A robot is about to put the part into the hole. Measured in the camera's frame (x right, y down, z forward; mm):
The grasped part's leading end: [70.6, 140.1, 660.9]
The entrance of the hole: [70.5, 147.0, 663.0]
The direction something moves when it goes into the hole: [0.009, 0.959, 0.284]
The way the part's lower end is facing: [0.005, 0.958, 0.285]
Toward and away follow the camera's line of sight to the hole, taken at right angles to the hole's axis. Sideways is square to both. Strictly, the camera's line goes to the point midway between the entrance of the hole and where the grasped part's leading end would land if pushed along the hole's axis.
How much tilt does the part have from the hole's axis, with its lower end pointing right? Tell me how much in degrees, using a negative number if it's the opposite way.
0

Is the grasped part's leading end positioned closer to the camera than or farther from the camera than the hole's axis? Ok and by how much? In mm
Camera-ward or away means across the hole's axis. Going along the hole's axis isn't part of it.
0.0 mm

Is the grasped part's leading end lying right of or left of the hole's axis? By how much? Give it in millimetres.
0.1 mm right
